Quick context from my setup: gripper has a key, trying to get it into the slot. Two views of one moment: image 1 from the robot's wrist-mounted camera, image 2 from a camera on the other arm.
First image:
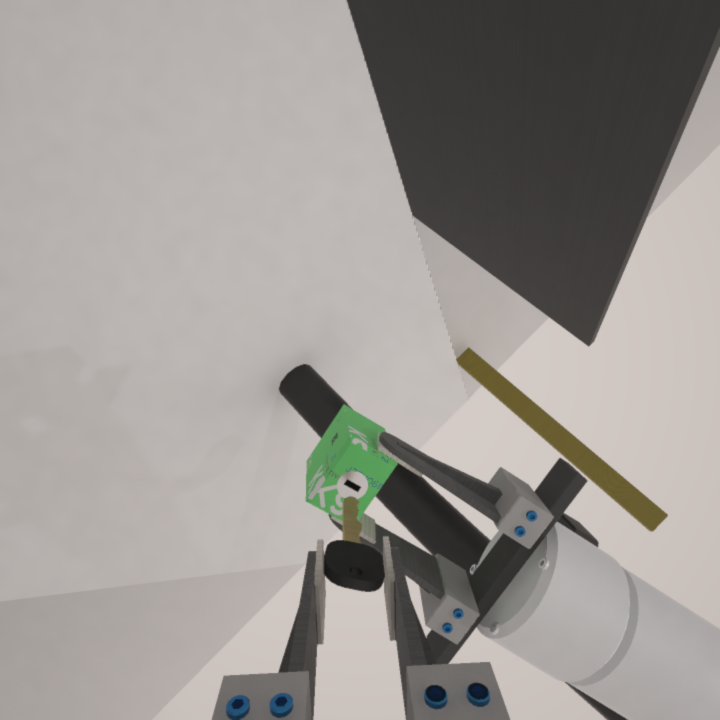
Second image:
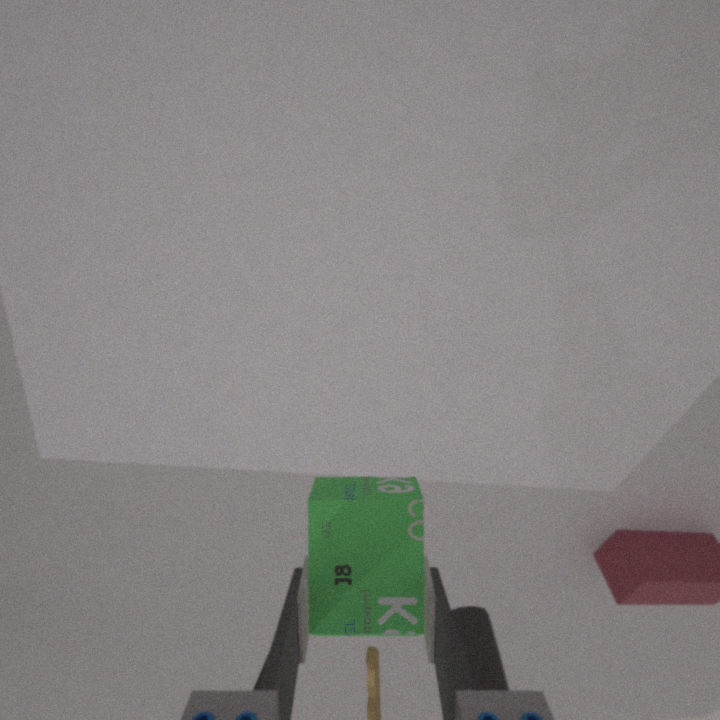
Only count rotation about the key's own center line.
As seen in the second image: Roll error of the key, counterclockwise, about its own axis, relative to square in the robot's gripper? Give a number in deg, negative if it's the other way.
16.1
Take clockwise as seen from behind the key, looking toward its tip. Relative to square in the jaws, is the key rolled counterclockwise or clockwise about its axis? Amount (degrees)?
Clockwise, 16.1°
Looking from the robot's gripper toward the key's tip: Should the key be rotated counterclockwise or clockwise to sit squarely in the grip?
Counterclockwise
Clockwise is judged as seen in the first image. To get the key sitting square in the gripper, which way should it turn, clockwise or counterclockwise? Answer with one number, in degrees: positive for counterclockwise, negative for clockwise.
16.1
